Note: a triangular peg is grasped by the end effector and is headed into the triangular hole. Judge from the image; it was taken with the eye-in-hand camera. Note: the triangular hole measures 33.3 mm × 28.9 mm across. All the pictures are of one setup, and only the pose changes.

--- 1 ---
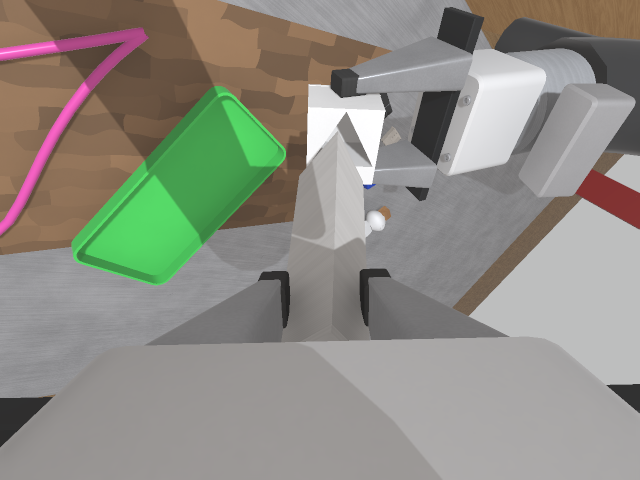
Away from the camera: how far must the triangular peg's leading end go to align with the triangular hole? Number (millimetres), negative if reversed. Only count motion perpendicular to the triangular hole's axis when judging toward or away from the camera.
5.6

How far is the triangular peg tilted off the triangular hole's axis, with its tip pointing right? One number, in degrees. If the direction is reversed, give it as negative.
4

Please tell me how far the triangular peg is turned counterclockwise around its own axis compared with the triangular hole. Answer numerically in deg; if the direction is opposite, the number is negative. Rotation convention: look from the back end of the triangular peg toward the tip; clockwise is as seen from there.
-2

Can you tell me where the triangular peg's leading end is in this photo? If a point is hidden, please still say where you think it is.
[333, 162]

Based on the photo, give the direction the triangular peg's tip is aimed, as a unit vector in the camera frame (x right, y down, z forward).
[0.05, -0.78, 0.62]

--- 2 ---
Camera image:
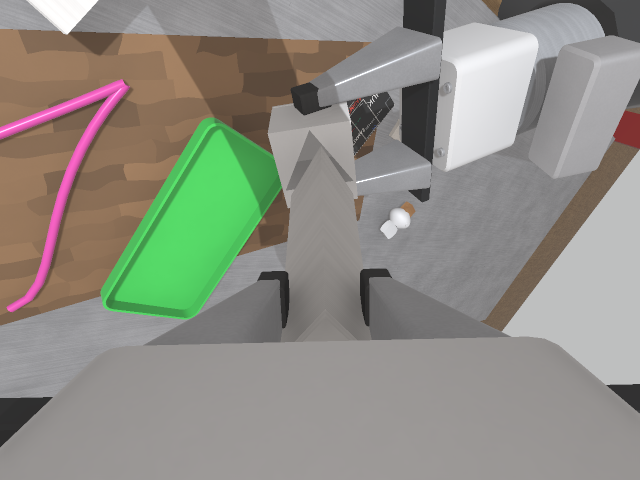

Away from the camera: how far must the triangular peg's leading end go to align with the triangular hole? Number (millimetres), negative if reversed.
-3.4

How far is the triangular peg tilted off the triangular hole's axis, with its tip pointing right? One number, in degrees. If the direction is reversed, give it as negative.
1

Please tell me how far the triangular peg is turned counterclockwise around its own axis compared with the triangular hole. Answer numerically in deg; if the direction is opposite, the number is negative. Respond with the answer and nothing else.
-7

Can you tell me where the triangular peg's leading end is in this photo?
[321, 177]

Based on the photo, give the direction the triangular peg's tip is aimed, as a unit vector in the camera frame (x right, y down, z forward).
[-0.01, -0.69, 0.72]
